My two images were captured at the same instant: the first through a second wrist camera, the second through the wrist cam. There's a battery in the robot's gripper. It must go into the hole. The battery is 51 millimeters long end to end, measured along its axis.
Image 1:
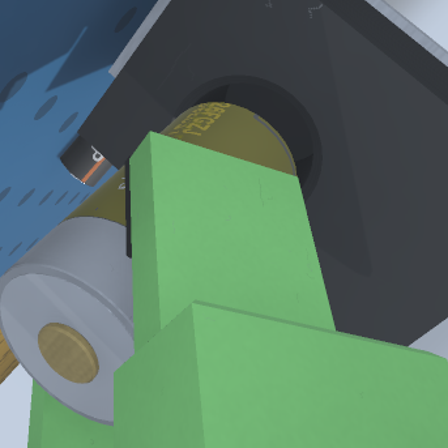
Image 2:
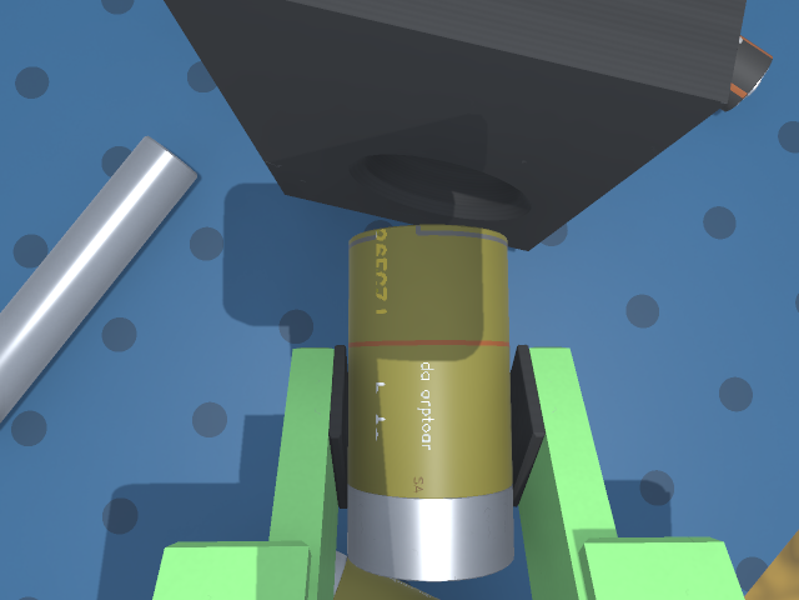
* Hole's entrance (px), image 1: (241, 152)
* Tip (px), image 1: (228, 165)
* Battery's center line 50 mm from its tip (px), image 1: (70, 349)
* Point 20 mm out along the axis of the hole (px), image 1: (210, 187)
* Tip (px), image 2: (427, 240)
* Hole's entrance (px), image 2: (439, 191)
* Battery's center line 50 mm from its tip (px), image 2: (430, 554)
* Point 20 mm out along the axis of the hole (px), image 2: (412, 307)
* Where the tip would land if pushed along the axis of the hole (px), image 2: (438, 191)
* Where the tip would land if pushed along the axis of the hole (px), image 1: (240, 152)
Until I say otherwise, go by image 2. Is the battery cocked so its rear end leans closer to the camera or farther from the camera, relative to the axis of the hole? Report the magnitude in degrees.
0 deg
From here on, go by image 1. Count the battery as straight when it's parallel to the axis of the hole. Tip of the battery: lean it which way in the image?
Left
